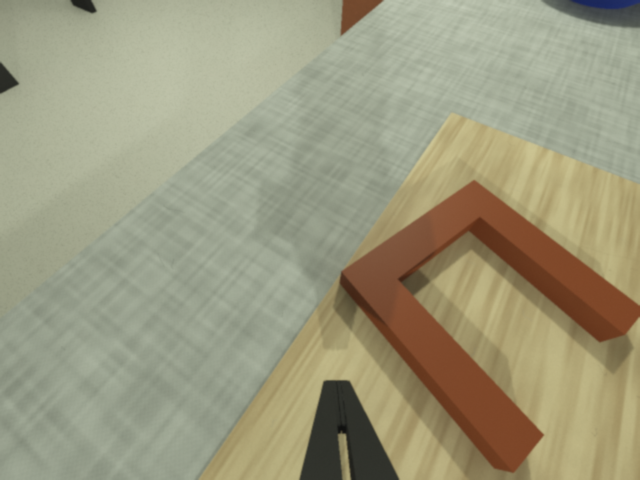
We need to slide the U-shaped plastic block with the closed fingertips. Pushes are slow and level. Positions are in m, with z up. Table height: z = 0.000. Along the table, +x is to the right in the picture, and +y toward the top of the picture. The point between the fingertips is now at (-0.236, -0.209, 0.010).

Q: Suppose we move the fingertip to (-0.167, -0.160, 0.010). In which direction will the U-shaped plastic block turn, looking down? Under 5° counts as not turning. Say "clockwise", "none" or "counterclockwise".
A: none

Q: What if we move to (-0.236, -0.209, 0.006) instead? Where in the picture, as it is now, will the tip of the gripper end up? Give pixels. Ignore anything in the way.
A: (335, 384)
